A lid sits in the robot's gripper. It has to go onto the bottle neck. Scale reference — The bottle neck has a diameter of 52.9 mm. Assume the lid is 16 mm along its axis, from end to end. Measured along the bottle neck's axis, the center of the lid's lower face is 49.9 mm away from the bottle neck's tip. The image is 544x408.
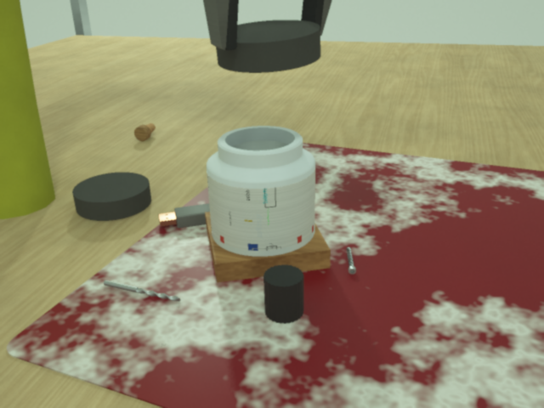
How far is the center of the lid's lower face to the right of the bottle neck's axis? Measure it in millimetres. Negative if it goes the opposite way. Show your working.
Leading end at (269, 58), bottle neck at (259, 138)
Gap along the axis ≈ 49.9 mm
Pushed straight on, it lands at (271, 141)
Its miss has a component of 11.5 px right
Scale that way ≈ 1.63 px/mm
Offset = 11.5 / 1.63 = 7.1 mm
Answer: 7.1
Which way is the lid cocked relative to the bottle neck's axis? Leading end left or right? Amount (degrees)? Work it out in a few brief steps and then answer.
Leading end at (269, 58)
10 mm back along its center line: (267, 40)
If it were straight, that would be at (268, 40)
The difference has a component of 0.9 px left
At about 1.79 px/mm, that's 0.9 / 1.79 = 0.5 mm
Its rear end leans asin(0.5 / 10) = 3° that way, so its leading end points right
Answer: 3° right
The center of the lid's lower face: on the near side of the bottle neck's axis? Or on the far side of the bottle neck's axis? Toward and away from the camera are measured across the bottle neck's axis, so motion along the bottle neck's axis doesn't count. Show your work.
Leading end at (269, 58), bottle neck at (259, 138)
Gap along the axis ≈ 49.9 mm
Pushed straight on, it lands at (271, 141)
Its miss has a component of 3.9 px to the near side
Scale that way ≈ 0.54 px/mm
Offset = 3.9 / 0.54 = 7.2 mm
Answer: Near side
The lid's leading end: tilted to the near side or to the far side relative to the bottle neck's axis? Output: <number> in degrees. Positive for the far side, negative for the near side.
3
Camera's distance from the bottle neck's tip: 34.8 cm
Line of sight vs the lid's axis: 76°
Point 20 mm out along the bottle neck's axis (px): (258, 106)
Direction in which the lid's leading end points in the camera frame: [0.07, 0.88, 0.48]
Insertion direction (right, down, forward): [0.03, 0.90, 0.43]
